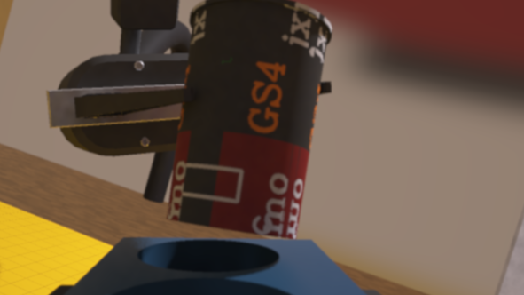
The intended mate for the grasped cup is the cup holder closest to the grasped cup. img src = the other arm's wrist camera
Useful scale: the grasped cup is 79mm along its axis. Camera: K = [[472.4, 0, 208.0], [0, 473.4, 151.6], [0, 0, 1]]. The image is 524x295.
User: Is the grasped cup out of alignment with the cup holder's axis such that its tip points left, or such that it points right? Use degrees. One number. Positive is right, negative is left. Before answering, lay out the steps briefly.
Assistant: Tip at x=230, y=228
50 mm back along its center line: x=249, y=99
If it were straight, that would be at x=231, y=94
The difference has a component of 18.2 px right
At about 2.63 px/mm, that's 18.2 / 2.63 = 6.9 mm
Its rear end leans asin(6.9 / 50) = 8° that way, so its tip points left
Answer: -8
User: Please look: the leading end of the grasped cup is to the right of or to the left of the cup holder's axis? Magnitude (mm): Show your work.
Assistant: Tip at x=230, y=228, cup holder at x=208, y=253
Gap along the axis ≈ 10.2 mm
Pushed straight in, it lands at x=230, y=255
Its miss has a component of 22.0 px right
Scale that way ≈ 2.64 px/mm
Offset = 22.0 / 2.64 = 8.3 mm
Answer: right, 8.3 mm
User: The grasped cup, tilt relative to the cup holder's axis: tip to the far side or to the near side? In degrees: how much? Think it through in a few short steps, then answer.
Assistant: If it were straight, the grasped cup would be seen about 80° from end-on
It's seen about 89° from end-on
Its rear end leans 89 - 80 = 9° to the far side, so its tip points to the near side
Answer: near side, 9 degrees
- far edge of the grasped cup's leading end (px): x=228, y=226
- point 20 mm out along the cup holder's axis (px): x=208, y=201
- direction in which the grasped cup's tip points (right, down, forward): [-0.15, 0.98, -0.13]
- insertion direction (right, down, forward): [-0.01, 1.00, 0.01]
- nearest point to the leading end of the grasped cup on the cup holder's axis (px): x=208, y=226
